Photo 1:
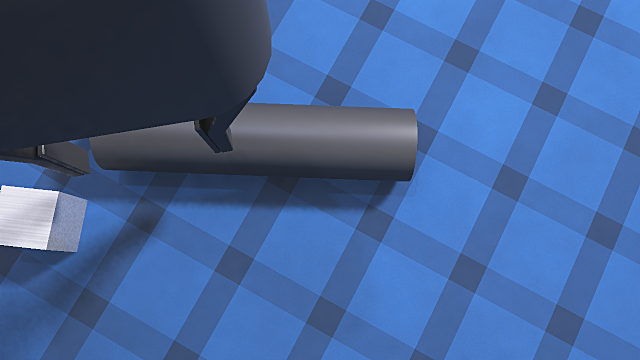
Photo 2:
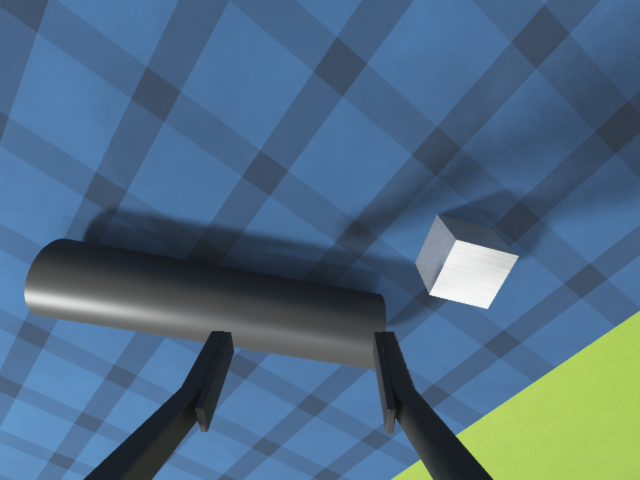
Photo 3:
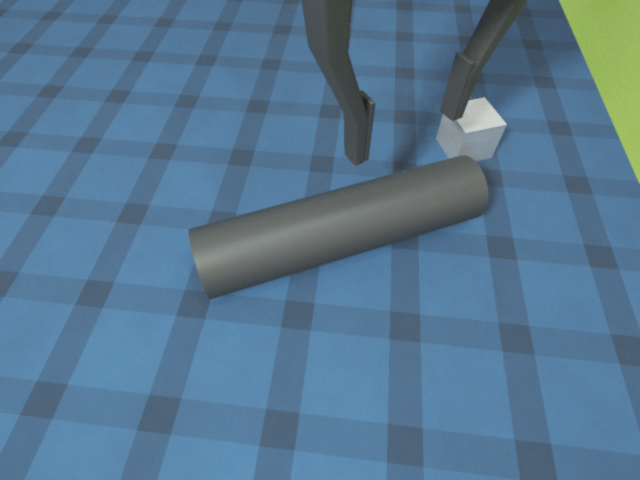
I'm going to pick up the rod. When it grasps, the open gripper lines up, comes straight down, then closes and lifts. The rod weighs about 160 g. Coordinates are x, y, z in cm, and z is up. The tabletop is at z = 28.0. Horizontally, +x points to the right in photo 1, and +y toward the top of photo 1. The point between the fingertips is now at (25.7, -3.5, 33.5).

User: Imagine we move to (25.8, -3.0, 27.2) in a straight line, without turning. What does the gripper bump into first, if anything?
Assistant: The rod
